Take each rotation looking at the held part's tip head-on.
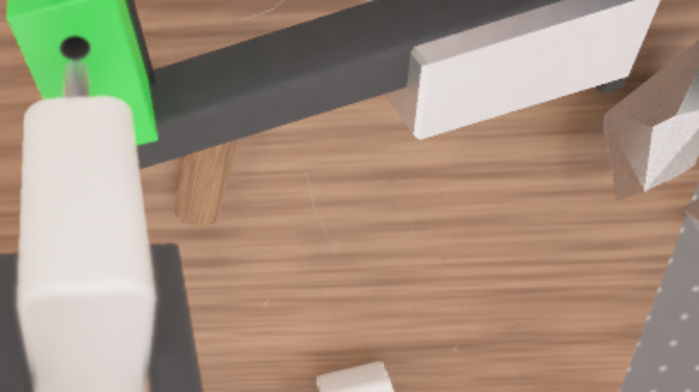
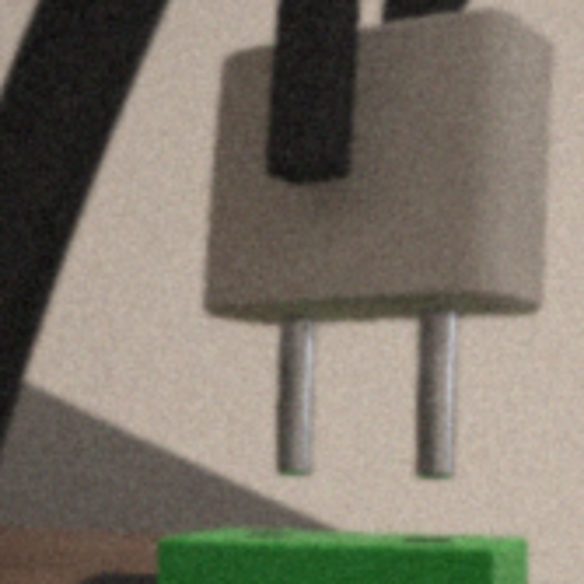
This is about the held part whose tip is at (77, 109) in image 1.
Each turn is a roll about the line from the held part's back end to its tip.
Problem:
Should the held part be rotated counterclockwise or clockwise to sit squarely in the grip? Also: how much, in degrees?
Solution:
0.0°
